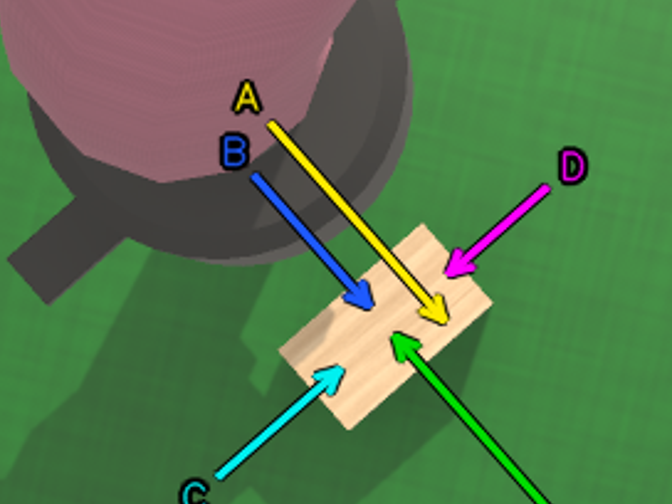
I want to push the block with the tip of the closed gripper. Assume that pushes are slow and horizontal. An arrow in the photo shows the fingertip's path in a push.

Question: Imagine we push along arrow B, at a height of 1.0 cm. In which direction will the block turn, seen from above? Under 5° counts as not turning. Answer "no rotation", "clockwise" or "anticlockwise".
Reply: no rotation
